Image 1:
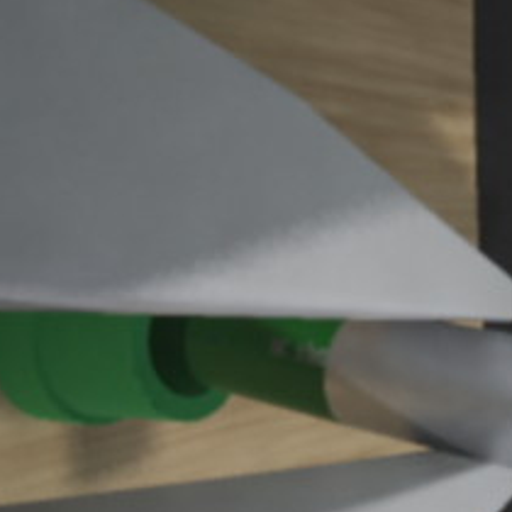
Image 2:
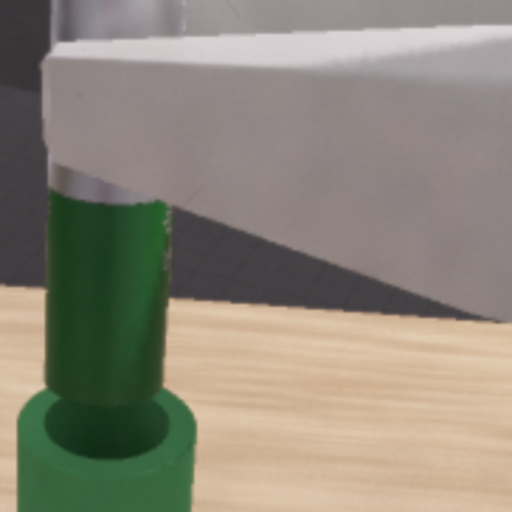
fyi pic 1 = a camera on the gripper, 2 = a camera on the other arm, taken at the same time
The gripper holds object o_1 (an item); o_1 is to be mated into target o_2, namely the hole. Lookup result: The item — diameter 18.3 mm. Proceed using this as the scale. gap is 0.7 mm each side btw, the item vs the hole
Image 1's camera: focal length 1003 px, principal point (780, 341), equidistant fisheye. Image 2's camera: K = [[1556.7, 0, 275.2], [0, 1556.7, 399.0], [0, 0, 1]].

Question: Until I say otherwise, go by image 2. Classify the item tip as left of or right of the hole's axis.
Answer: Left

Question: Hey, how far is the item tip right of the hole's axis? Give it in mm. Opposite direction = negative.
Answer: -0.7

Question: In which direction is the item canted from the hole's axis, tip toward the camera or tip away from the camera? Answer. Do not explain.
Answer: Toward

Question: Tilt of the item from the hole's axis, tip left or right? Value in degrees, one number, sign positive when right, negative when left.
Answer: 0

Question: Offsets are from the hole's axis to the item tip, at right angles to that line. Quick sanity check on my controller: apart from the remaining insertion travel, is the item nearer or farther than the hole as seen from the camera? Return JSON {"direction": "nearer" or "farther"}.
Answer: {"direction": "nearer"}

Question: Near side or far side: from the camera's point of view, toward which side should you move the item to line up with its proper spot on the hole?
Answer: Far side
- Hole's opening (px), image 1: (190, 340)
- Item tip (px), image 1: (222, 334)
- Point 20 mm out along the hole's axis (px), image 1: (268, 340)
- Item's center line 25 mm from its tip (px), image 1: (330, 360)
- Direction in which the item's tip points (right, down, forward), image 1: [-0.96, -0.16, 0.25]
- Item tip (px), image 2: (103, 382)
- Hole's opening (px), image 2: (107, 422)
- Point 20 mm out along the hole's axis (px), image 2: (110, 313)
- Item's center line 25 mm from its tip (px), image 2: (109, 227)
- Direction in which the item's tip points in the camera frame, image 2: [-0.08, 0.90, 0.42]
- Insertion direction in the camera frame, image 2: [-0.09, 0.82, 0.56]
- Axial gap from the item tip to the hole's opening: 8.0 mm
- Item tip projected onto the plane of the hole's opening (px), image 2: (102, 425)
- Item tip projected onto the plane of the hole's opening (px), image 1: (193, 334)

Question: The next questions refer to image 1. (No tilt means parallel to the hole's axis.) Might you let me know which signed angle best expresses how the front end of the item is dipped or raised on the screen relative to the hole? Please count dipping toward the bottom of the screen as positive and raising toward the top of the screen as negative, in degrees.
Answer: -9°

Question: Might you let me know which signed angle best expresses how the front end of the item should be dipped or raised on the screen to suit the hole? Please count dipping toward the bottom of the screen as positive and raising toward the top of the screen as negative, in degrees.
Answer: +9°
